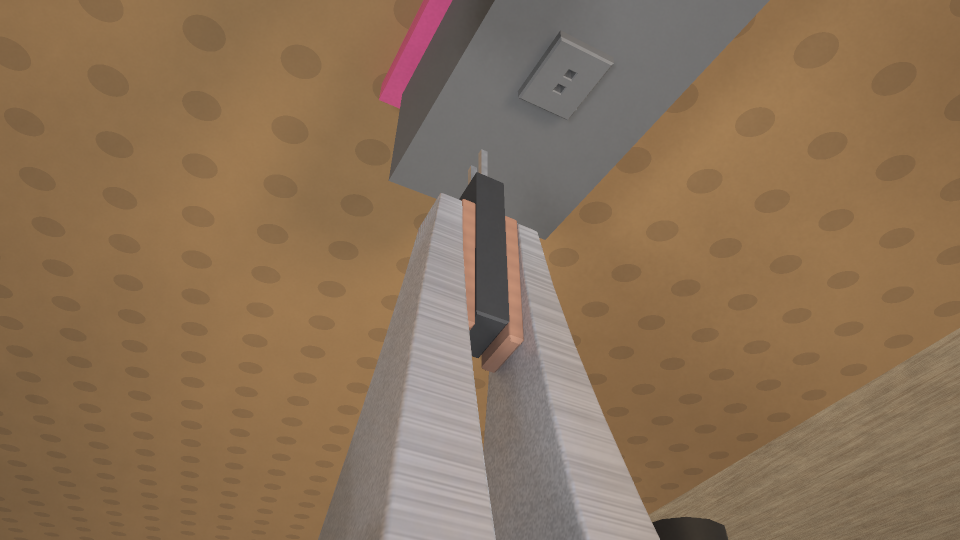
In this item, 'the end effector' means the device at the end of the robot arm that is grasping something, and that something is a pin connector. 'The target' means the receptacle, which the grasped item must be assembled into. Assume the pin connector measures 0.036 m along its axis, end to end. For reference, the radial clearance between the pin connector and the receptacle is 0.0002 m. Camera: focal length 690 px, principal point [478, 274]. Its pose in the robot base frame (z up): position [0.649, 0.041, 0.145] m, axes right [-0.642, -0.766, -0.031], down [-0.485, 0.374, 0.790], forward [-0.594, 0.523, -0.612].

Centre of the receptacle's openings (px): [564, 82]
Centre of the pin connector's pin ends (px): [477, 160]
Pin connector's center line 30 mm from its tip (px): [477, 298]
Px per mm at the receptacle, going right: 5.6
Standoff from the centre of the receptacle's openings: 22.2 mm
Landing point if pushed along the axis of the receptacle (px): [481, 75]
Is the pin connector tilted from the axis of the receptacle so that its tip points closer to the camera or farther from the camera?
Farther
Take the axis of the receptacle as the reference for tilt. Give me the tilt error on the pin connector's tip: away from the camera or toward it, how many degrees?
Away from the camera, 7°
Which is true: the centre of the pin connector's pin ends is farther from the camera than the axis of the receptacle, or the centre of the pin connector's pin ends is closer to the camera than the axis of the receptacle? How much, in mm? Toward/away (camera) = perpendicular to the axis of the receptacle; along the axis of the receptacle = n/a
Closer, 2.1 mm
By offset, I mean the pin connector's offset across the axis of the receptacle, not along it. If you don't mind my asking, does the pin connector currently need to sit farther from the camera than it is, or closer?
farther
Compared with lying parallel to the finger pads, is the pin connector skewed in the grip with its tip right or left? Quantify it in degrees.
0°
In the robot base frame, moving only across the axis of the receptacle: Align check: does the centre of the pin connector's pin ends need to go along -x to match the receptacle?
Yes
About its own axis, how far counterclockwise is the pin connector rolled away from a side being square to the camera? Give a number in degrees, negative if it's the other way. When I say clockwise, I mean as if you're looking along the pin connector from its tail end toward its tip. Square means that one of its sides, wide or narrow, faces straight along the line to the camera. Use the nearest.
-28
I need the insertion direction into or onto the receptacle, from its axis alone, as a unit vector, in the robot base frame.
[0.00, 0.00, -1.00]
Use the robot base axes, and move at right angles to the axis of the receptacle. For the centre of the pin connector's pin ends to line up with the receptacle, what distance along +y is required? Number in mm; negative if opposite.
-10.8
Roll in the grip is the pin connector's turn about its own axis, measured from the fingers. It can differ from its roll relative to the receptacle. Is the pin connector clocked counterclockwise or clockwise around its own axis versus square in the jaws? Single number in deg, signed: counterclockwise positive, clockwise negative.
0
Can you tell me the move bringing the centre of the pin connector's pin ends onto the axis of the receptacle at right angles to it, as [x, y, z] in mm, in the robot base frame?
[-10.5, -10.8, 0.0]
